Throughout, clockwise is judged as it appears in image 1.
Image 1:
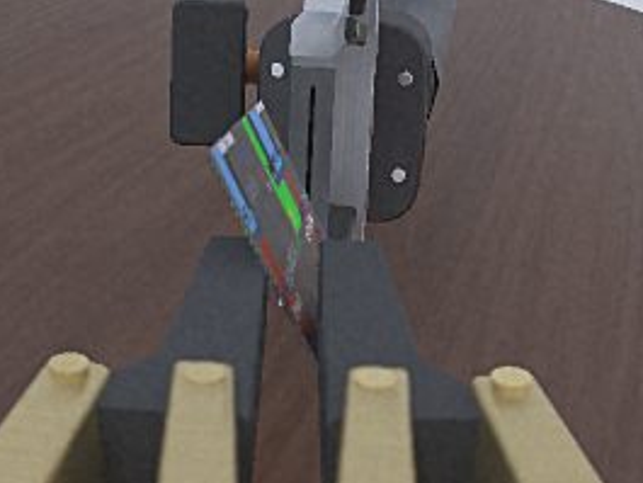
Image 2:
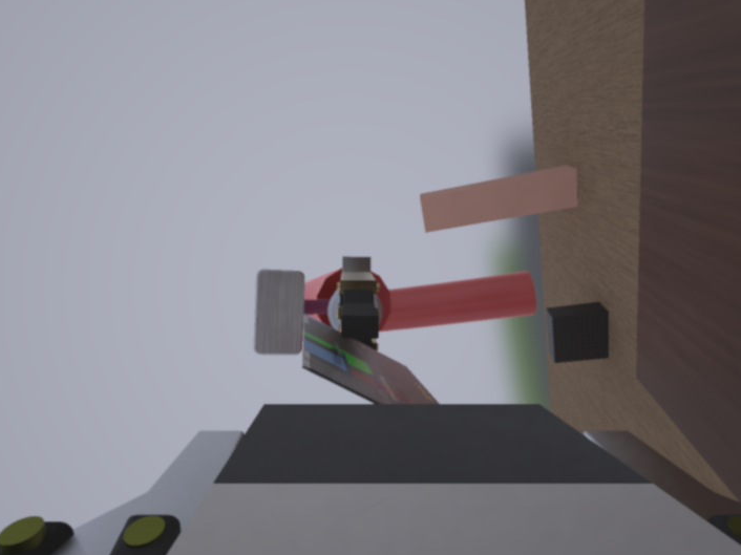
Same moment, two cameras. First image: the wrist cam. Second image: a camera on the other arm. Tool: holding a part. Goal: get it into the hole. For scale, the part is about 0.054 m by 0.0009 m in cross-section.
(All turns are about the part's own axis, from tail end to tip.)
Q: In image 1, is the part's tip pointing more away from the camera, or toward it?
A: Away
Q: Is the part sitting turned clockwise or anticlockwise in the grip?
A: Anticlockwise
